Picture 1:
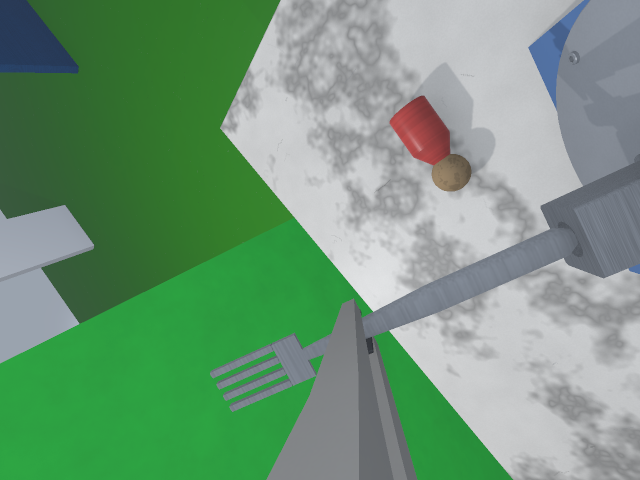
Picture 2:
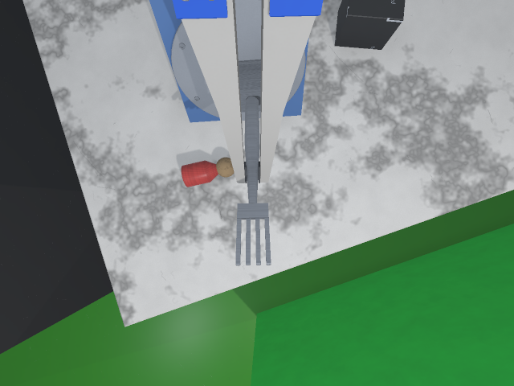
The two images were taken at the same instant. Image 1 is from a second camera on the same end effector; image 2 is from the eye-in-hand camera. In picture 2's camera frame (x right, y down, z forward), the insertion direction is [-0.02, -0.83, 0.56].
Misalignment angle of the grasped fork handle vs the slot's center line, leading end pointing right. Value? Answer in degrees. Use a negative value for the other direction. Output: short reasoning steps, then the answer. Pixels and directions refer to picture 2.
Leading end at (251, 98)
50 mm back along its center line: (252, 141)
If it were straight, that would be at (253, 143)
The difference has a component of 0.8 px left
At about 1.39 px/mm, that's 0.8 / 1.39 = 0.6 mm
Its rear end leans asin(0.6 / 50) = 1° that way, so its leading end points right
Final answer: 1

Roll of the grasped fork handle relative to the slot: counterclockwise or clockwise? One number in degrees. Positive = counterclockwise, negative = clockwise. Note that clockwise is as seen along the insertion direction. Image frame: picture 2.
-3

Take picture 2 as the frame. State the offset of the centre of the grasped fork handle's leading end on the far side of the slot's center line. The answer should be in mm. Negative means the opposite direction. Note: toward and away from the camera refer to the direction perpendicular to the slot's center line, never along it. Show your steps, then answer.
Picture 2: leading end at (251, 98), slot at (253, 101)
Picture 1: leading end at (571, 236), slot at (569, 239)
Let g be the gap along the axis, d the offset away from picture 2's camera, and s the offset to the right in picture 2
s ≈ -1.6 mm
In picture 2 it looks -1.8 mm out along the axis: 0.62 g + 0.78 d = -1.8
In picture 1 it looks -0.9 mm out along the axis: 0.93 g + 0.34 d + 0.15 s = -0.9
Solving: g = 0.2 mm, d = -2.5 mm
Final answer: -2.5

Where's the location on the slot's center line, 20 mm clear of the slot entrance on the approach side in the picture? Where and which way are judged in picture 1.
(514, 263)

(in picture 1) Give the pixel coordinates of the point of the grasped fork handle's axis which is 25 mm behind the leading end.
(502, 267)

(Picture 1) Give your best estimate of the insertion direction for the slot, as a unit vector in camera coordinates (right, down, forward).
[0.88, -0.44, -0.18]

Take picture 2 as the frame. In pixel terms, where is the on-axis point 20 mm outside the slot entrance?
(254, 117)

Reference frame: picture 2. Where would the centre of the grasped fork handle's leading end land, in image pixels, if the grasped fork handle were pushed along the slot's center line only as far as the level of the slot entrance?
(251, 98)

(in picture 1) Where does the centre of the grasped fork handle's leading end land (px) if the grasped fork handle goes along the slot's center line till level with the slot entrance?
(572, 236)

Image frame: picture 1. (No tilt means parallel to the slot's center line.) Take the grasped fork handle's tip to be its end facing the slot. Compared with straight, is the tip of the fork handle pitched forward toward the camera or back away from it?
The tip is pitched back away from the camera.

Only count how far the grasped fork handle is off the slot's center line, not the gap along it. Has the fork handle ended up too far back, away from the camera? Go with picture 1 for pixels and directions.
No
